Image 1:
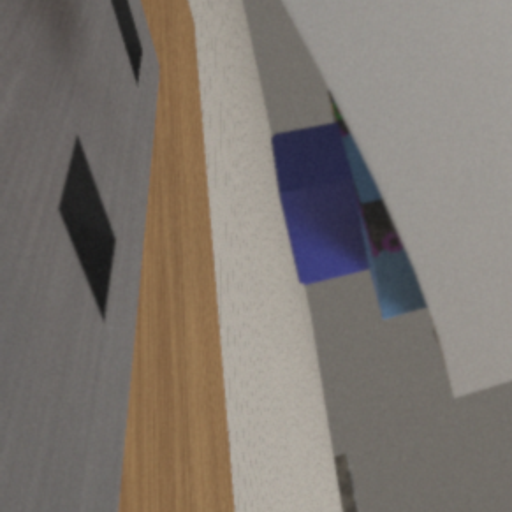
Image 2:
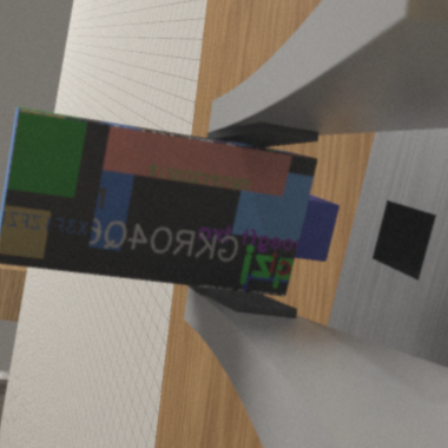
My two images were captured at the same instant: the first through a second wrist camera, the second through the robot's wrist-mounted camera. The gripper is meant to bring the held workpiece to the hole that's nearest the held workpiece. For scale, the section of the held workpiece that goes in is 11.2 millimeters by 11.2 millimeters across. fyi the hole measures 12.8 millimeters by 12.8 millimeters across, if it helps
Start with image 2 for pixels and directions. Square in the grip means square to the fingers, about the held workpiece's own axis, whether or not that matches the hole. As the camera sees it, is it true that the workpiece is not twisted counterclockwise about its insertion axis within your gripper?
Yes
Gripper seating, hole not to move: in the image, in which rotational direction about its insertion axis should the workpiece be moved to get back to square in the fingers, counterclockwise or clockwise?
Counterclockwise
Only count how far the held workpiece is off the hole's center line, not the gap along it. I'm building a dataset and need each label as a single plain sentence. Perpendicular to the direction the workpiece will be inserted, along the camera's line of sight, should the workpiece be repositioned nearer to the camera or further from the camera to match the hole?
It should be repositioned nearer to the camera.
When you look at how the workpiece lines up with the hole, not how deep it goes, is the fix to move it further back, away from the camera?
No
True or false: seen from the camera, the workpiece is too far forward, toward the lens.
False
